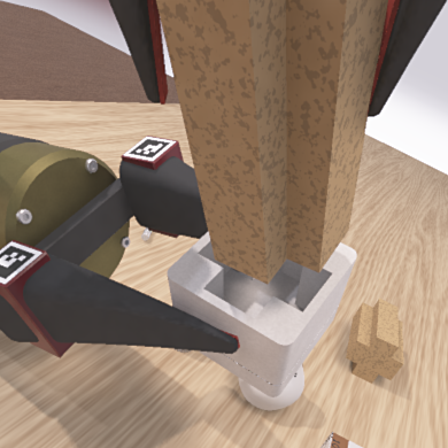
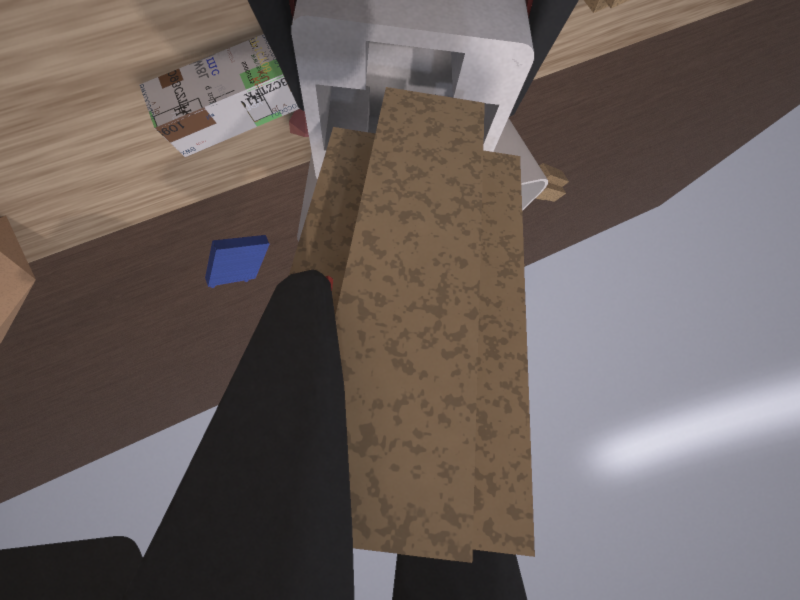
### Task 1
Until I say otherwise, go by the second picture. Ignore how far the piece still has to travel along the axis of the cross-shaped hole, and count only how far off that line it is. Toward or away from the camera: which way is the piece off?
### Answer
Away from the camera
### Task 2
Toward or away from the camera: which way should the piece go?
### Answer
Toward the camera
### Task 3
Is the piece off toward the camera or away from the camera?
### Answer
away from the camera
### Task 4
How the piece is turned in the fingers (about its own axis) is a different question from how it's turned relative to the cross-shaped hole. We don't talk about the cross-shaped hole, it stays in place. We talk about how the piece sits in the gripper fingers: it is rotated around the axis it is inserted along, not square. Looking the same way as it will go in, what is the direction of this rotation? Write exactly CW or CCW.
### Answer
CW
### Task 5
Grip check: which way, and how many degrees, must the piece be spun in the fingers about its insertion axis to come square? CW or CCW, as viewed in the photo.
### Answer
CCW 31°
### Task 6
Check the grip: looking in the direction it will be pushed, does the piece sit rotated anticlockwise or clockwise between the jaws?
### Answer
It sits rotated clockwise between the jaws.
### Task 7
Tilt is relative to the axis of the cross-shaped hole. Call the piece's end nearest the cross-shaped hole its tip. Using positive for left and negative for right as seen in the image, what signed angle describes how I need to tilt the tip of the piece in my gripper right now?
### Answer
5°
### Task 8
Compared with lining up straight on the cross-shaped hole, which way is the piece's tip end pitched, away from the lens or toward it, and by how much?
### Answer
Away from the lens, 5°
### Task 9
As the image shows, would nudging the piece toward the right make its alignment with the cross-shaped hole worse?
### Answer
Yes
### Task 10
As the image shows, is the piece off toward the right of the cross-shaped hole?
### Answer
Yes
